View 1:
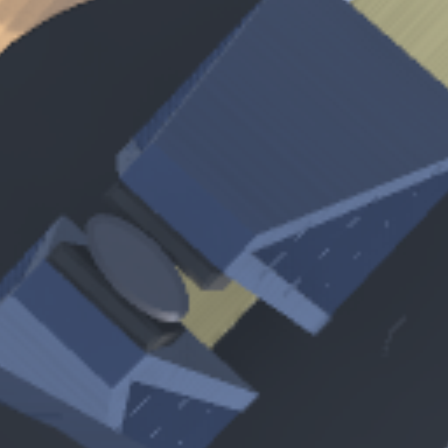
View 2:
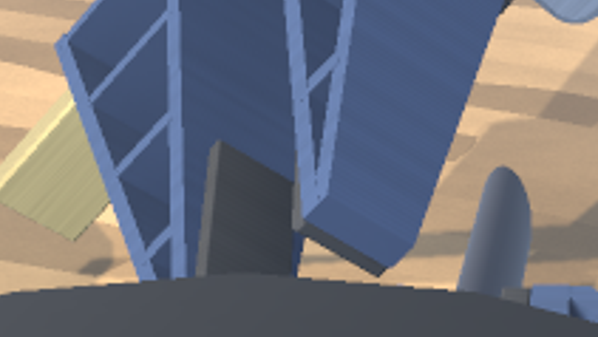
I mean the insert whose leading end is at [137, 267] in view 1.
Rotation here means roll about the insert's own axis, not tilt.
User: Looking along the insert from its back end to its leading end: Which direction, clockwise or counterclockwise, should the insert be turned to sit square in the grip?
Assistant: Clockwise

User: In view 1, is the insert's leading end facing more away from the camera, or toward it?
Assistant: Toward

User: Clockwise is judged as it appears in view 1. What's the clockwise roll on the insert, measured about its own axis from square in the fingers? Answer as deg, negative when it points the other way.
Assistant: 4

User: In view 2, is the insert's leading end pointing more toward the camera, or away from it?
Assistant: Away

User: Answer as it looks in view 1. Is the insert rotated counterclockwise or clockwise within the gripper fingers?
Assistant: Clockwise
